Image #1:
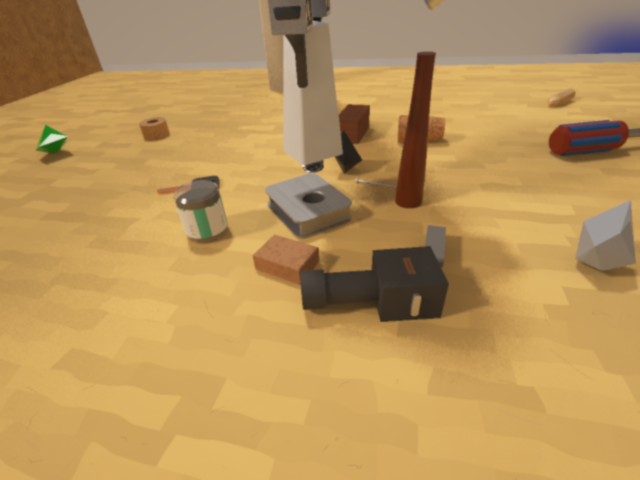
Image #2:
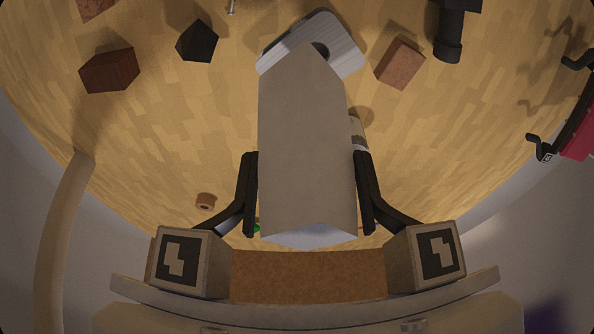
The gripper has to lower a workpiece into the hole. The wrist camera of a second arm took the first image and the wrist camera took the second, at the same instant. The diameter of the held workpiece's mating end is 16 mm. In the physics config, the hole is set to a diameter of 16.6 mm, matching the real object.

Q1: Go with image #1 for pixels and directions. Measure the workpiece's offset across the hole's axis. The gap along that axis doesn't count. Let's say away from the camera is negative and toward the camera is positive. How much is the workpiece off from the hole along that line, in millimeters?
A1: -9 mm
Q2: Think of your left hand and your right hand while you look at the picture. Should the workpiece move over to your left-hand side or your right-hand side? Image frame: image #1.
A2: It should move over to the left-hand side.
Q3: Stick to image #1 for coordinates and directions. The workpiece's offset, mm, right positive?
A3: 1 mm
